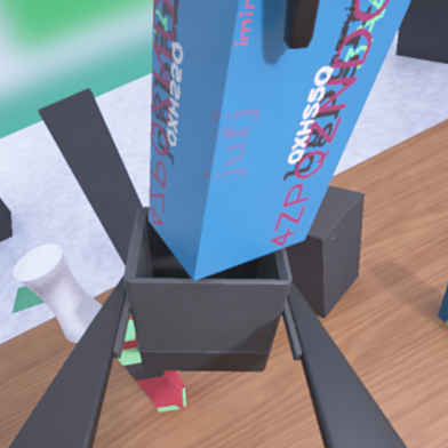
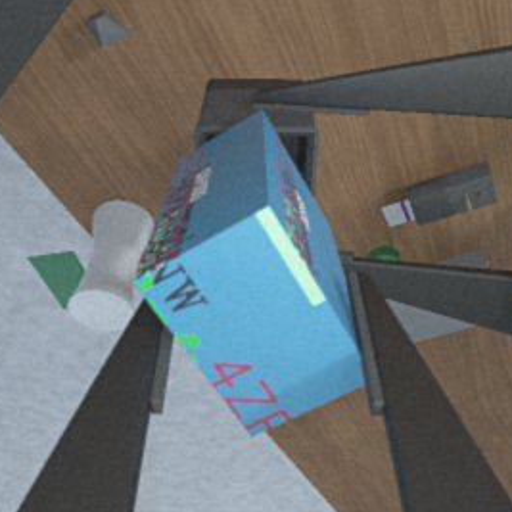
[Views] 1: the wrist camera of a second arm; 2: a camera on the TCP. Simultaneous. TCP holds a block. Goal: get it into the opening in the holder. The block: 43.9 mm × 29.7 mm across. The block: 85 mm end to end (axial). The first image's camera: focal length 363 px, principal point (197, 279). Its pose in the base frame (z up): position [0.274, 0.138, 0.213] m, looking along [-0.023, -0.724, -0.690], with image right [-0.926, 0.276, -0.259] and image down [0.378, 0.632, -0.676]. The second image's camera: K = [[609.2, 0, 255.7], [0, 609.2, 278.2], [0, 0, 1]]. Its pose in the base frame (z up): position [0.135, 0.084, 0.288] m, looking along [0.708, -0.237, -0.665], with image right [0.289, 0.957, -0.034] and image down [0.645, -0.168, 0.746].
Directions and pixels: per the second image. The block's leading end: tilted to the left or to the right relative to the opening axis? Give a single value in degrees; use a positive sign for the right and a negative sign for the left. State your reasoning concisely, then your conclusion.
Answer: Leading end at (257, 192)
50 mm back along its center line: (258, 257)
If it were straight, that would be at (257, 276)
The difference has a component of 0.5 px to the right
At about 3.99 px/mm, that's 0.5 / 3.99 = 0.1 mm
Its back end leans asin(0.1 / 50) = 0° that way
Answer: 0

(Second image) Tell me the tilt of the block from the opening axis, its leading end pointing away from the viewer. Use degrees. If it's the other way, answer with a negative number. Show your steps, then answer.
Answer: Leading end at (257, 192)
50 mm back along its center line: (258, 257)
If it were straight, that would be at (257, 276)
The difference has a component of 18.2 px toward the viewer
At about 3.39 px/mm, that's 18.2 / 3.39 = 5.4 mm
Its back end leans asin(5.4 / 50) = 6° that way, so its leading end points away from the viewer
Answer: 6

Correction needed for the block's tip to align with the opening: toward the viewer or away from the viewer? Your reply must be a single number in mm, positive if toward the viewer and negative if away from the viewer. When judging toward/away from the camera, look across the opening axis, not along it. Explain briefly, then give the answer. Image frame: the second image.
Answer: The second image: leading end at (257, 192), opening at (255, 205)
The first image: leading end at (227, 230), opening at (207, 240)
Let g be the gap along the axis, d the offset away from the second image's camera, and s the offset to the right in the second image
s ≈ 0.4 mm
In the second image it looks -3.9 mm out along the axis: 0.44 g + 0.9 d = -3.9
In the first image it looks 3.5 mm out along the axis: 0.75 g - 0.04 d - 0.66 s = 3.5
Solving: g = 4.7 mm, d = -6.6 mm
Answer: -6.6

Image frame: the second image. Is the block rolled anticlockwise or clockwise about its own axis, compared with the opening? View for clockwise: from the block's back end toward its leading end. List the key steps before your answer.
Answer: Across its leading end, its midline runs from (218, 214) to (297, 169)
Matched to the opening, that would run from (210, 192) to (303, 193)
So it's rolled about 31° anticlockwise
Answer: anticlockwise

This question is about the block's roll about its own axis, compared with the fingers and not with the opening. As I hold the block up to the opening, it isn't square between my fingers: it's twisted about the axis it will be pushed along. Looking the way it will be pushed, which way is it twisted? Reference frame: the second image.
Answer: Counterclockwise

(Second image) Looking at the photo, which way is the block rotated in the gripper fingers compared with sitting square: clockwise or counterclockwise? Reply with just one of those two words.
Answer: counterclockwise
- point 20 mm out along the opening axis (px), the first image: (209, 191)
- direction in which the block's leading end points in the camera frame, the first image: [-0.11, 0.67, 0.74]
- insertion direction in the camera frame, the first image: [-0.01, 0.67, 0.74]
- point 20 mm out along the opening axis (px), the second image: (256, 233)
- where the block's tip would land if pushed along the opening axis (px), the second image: (256, 186)
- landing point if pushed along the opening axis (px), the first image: (226, 241)
